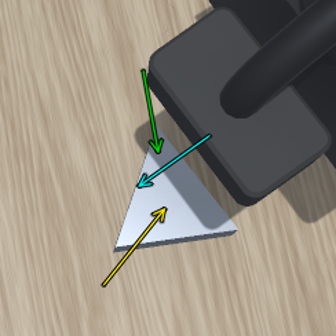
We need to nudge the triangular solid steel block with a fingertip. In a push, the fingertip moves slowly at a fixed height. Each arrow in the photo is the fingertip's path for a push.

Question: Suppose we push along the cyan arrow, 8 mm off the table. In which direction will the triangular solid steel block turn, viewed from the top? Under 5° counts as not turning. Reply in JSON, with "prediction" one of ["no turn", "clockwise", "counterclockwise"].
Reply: {"prediction": "counterclockwise"}

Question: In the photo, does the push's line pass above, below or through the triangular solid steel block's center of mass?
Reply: Above it

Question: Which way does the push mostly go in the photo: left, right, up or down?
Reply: left
